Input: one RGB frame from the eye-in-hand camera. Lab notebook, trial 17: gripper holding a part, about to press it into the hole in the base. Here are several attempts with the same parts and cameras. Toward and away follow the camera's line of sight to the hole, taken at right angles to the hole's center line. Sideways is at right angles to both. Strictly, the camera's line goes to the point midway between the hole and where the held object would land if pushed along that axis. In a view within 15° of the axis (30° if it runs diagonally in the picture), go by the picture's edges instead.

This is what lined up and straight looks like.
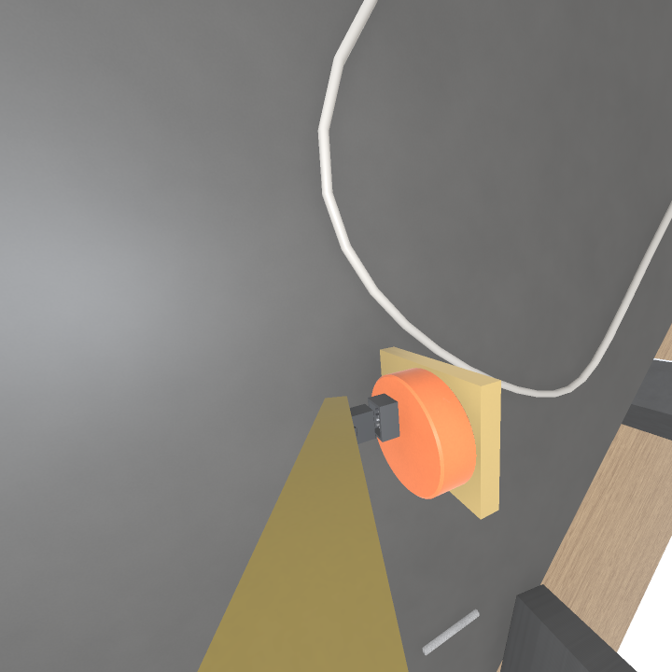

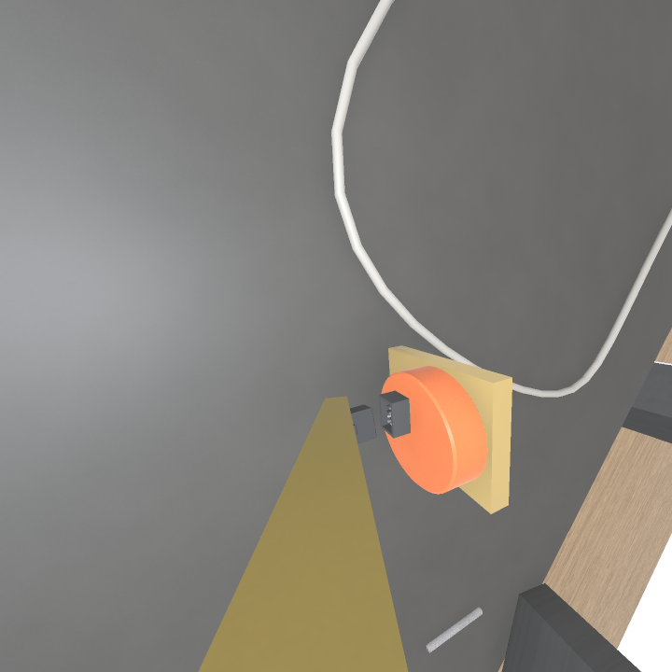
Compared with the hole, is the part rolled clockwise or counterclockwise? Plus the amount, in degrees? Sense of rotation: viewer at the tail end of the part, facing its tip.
12° counterclockwise
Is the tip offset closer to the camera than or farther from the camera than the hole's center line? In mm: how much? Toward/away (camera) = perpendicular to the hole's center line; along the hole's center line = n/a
0.0 mm
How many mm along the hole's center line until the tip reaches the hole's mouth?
7.8 mm

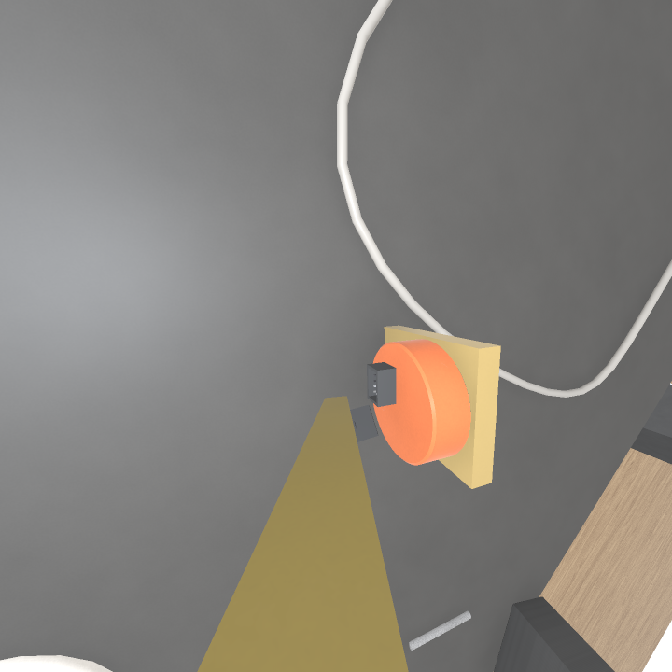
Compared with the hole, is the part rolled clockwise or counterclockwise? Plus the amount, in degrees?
31° counterclockwise
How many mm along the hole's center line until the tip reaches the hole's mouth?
2.5 mm

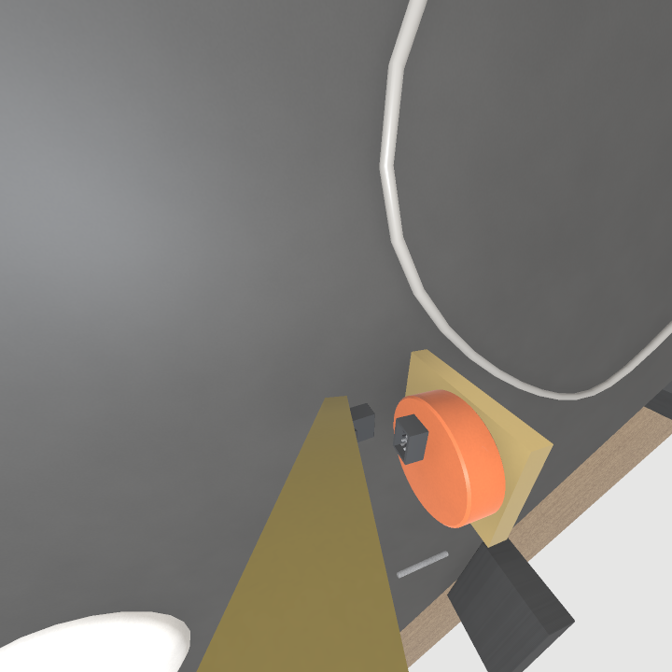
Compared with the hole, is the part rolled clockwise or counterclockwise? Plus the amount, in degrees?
0°
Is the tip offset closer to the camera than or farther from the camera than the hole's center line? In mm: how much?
1.1 mm farther
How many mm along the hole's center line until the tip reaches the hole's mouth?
10.0 mm

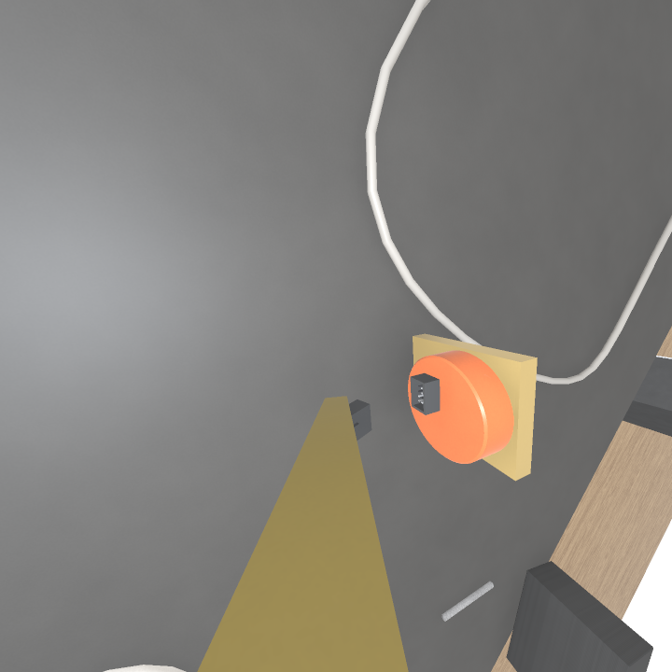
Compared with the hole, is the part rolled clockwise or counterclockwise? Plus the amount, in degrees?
2° clockwise
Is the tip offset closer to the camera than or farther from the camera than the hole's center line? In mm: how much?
0.9 mm farther
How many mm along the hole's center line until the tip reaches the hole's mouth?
29.2 mm

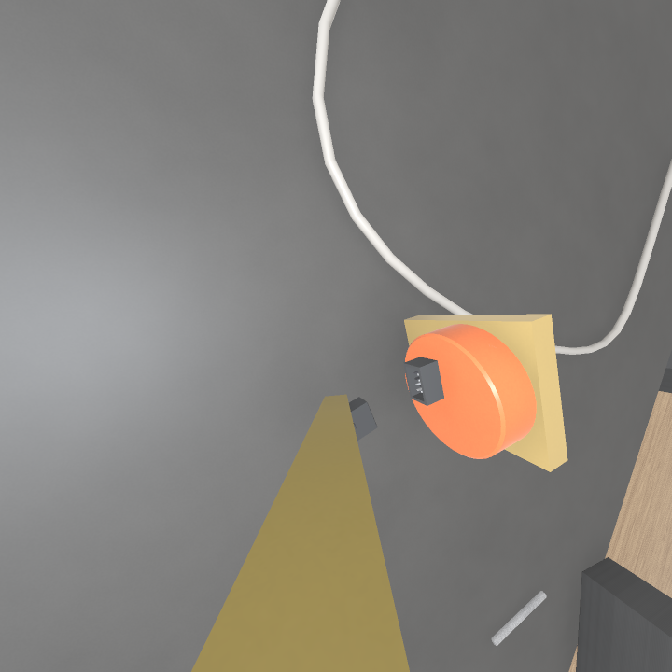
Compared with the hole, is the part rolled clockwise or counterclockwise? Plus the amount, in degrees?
1° clockwise
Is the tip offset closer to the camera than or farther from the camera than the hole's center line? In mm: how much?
14.1 mm farther
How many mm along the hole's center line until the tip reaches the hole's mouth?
18.3 mm

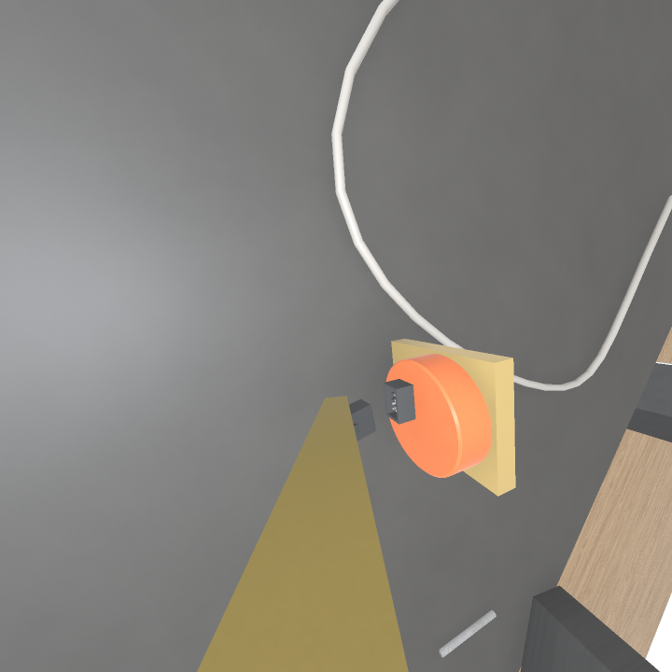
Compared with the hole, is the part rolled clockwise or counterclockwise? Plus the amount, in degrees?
2° clockwise
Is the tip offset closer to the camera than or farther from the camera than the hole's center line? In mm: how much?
1.2 mm farther
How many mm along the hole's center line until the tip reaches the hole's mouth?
11.7 mm

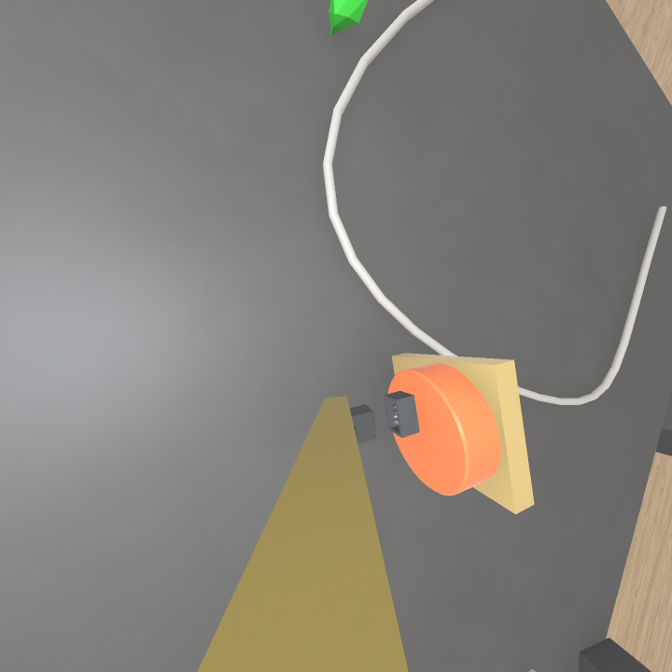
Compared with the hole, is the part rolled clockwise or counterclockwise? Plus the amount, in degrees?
10° clockwise
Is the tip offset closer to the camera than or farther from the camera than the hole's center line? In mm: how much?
2.8 mm farther
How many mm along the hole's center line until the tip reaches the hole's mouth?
9.3 mm
